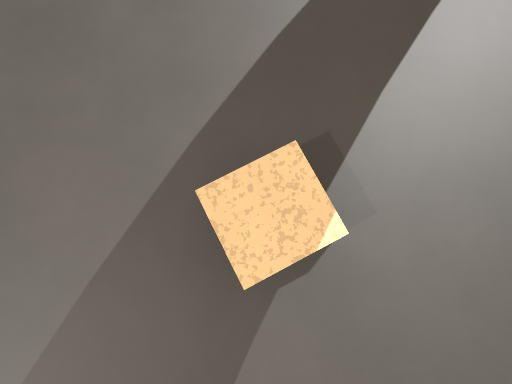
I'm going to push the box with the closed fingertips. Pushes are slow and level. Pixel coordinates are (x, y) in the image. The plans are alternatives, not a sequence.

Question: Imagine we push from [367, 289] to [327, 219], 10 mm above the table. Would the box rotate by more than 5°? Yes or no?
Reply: Yes

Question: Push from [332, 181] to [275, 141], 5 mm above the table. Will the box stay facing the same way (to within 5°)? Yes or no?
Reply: No

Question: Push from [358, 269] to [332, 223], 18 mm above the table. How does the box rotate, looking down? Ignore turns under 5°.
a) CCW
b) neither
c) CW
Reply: a

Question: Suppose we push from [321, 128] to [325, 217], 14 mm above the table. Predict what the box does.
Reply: It slides, and turns clockwise by about 15° (seen from above).

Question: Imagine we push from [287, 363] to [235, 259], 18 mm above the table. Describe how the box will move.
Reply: It slides, and turns clockwise by about 25° (seen from above).

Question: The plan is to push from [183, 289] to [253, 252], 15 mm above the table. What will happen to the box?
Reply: It slides, and turns counterclockwise by about 10° (seen from above).

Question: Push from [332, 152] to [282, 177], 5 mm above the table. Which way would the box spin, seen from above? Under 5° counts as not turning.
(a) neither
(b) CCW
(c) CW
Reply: b

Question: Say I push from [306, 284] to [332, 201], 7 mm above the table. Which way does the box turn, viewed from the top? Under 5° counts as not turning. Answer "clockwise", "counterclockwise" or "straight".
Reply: counterclockwise
